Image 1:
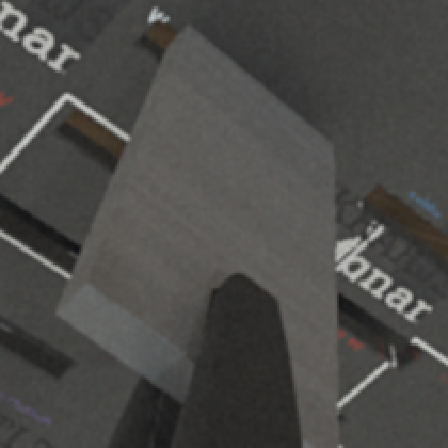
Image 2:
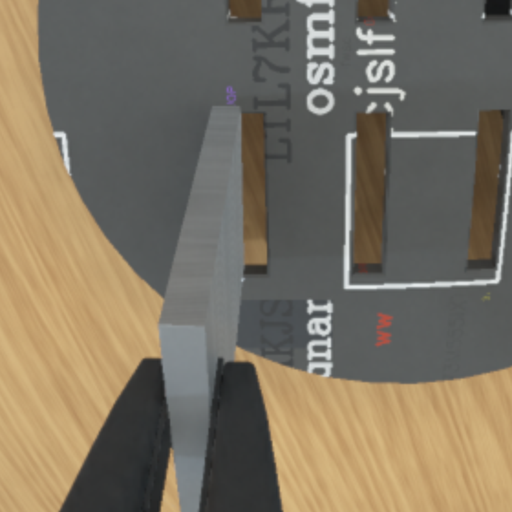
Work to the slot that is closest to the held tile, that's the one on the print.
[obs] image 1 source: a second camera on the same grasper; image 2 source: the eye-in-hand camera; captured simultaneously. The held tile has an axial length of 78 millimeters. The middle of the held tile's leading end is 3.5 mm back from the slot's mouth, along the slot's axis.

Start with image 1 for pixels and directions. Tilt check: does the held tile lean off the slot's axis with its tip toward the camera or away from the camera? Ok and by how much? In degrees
away, 2°
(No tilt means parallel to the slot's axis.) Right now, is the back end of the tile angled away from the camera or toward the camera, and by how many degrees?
Toward the camera, 2 degrees
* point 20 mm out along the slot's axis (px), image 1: (218, 141)
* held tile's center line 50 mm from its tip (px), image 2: (207, 321)
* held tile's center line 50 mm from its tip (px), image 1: (226, 248)
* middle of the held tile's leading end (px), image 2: (228, 189)
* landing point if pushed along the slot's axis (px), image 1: (253, 87)
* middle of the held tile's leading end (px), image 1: (253, 95)
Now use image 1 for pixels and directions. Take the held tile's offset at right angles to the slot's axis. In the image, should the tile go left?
Yes
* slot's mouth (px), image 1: (225, 89)
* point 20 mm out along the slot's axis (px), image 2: (244, 238)
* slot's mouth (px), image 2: (249, 199)
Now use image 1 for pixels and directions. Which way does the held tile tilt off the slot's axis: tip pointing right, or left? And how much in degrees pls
right, 3°
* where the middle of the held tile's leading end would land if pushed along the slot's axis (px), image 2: (230, 182)
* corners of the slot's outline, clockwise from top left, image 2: (230, 114), (263, 114), (267, 275), (237, 275)
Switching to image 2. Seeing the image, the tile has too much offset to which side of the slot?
The left
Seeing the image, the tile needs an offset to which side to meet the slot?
The right
